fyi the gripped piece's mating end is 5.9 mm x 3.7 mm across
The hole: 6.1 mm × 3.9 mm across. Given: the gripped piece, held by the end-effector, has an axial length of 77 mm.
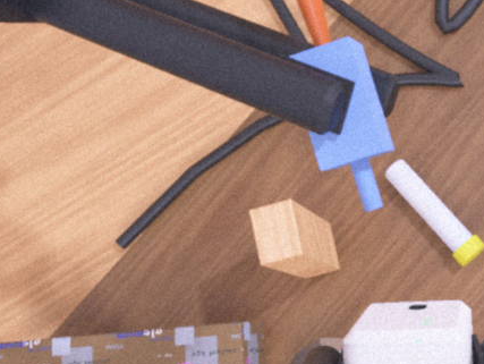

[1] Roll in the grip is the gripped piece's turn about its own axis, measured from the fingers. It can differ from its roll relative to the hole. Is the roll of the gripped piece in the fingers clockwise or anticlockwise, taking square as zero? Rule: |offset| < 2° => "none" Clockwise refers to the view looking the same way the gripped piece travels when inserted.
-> Anticlockwise

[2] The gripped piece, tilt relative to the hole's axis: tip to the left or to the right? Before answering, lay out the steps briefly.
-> Tip at (374, 209)
30 mm back along its center line: (332, 74)
If it were straight, that would be at (365, 68)
The difference has a component of 33.2 px to the left
At about 4.71 px/mm, that's 33.2 / 4.71 = 7.0 mm
Its rear end leans asin(7.0 / 30) = 13° that way, so its tip points to the right
So: Right

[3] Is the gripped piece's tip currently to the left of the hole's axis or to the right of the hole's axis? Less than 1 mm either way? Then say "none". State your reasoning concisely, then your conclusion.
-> Tip at (374, 209), hole at (417, 307)
Gap along the axis ≈ 21.1 mm
Pushed straight in, it lands at (380, 305)
Its miss has a component of 37.3 px to the left
Scale that way ≈ 4.67 px/mm
Offset = 37.3 / 4.67 = 8.0 mm
So: Left

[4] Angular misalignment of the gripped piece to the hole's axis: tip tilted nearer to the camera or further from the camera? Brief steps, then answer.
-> If it were straight, the gripped piece would be seen about 85° from end-on
It's seen about 88° from end-on
Its rear end leans 88 - 85 = 3° further from the camera, so its tip points nearer to the camera
So: Nearer
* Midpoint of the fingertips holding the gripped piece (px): (366, 105)
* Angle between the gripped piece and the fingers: 53°
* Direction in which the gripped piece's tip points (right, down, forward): [0.29, 0.95, 0.04]
